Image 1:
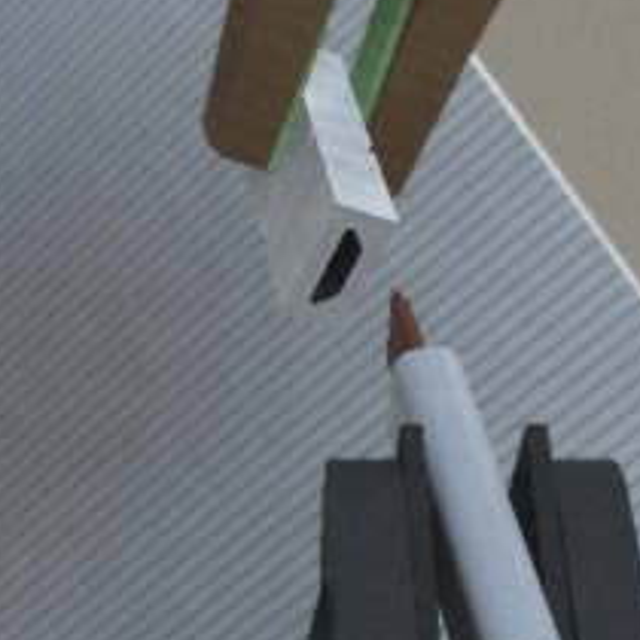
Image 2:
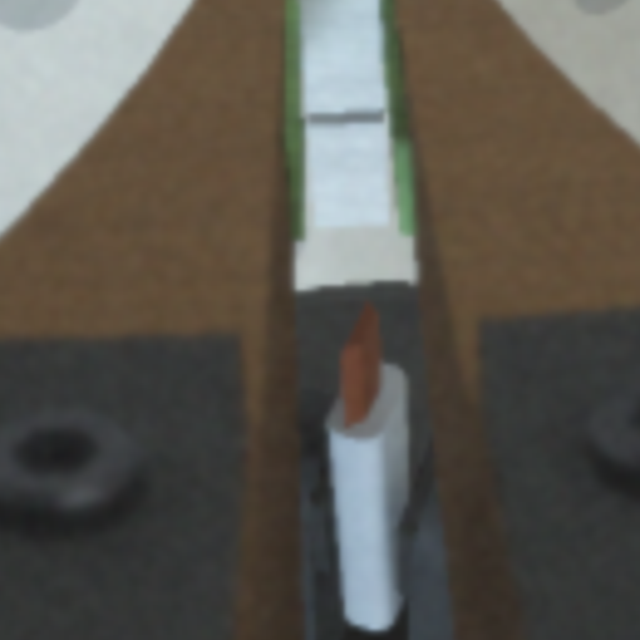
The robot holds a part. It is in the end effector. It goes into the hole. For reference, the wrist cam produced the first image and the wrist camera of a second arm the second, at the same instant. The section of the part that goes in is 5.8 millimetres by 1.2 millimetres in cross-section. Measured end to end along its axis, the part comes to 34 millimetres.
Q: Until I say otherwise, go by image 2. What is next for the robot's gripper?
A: Roll the part 23° clockwise, as seen from its back end. Move the part 4 mm to the far side. Then push it straight in.
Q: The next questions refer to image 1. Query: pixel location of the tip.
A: (396, 319)
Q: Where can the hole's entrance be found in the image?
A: (339, 268)
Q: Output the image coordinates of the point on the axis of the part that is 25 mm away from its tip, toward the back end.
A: (483, 583)
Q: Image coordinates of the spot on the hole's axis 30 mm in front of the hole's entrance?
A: (424, 554)
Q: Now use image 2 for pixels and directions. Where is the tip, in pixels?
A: (362, 326)
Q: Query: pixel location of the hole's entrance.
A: (349, 175)
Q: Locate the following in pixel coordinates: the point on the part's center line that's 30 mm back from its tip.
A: (377, 564)
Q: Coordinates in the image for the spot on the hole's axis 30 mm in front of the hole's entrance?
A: (366, 443)
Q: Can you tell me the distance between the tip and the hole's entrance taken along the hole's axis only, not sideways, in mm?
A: 11 mm
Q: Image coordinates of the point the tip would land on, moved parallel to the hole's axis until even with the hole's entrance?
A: (355, 215)
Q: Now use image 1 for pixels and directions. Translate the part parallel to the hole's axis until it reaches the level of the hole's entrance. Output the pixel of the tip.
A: (365, 224)
